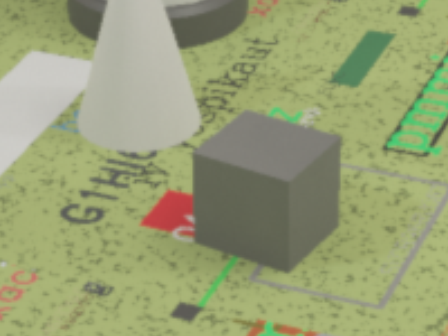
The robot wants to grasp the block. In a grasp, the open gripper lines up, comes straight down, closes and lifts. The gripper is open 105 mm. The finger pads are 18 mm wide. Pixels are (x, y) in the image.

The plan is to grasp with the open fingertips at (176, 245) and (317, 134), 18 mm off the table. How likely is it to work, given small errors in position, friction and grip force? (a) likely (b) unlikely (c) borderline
a
